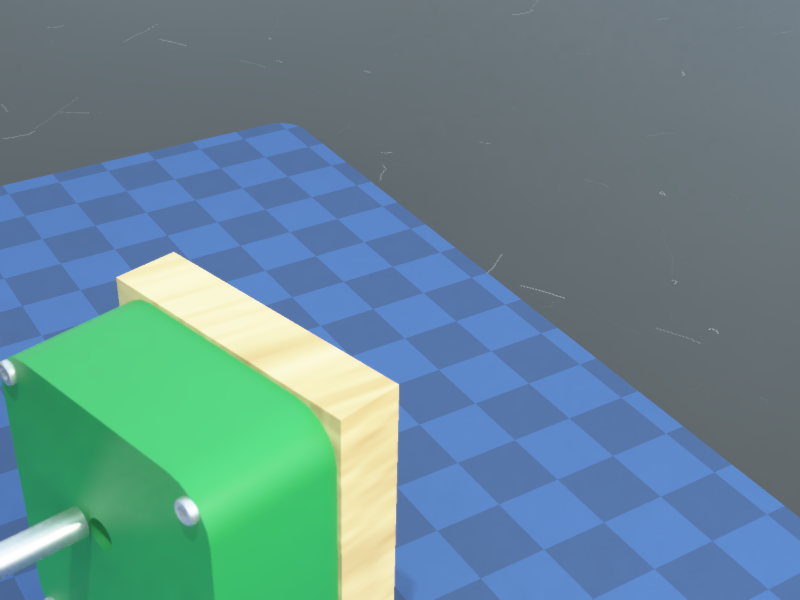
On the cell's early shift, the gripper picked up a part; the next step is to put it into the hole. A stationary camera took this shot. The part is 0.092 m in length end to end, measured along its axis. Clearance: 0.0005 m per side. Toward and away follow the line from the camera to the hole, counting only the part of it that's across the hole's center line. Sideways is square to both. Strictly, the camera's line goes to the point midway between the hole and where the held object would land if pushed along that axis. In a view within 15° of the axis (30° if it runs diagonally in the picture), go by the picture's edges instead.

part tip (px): (81, 521)
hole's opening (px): (100, 534)
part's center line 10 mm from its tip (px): (39, 541)
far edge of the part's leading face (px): (76, 523)
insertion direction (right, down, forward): [0.69, -0.38, 0.61]
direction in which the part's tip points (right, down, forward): [0.76, -0.34, 0.56]
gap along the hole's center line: 0.5 mm
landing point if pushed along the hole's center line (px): (82, 520)
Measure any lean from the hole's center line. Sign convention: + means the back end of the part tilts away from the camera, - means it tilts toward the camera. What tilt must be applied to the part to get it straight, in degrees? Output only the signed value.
-3.8
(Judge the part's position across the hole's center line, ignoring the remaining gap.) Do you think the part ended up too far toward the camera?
No
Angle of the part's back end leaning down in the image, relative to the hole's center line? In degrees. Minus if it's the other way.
-4.0
